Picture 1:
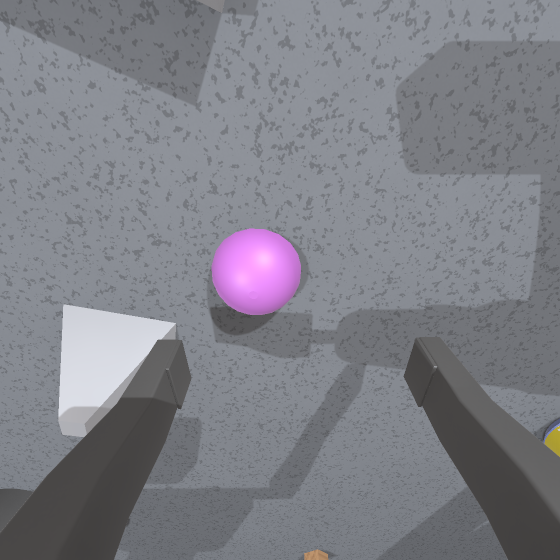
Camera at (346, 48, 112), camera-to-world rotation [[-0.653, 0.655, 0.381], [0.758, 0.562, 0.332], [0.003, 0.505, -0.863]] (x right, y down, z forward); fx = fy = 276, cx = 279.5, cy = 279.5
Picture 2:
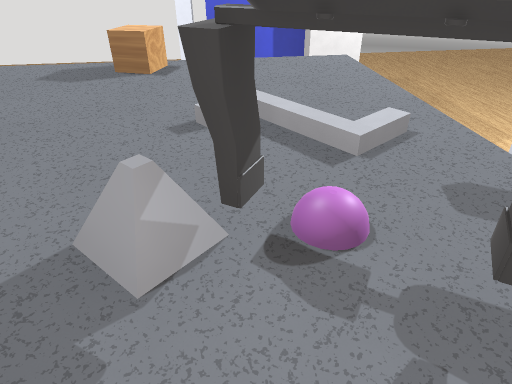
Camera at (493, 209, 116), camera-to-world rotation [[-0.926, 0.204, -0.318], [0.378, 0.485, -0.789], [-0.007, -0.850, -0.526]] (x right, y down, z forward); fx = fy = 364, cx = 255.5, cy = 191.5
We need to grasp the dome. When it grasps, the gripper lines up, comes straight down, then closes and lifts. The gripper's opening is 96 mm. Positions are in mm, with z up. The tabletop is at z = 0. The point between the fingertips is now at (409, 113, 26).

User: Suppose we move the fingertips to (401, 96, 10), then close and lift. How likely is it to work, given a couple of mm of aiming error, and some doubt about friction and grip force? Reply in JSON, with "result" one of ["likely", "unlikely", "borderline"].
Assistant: {"result": "borderline"}

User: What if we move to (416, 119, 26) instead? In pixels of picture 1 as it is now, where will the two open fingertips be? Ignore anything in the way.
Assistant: (190, 373) and (403, 371)
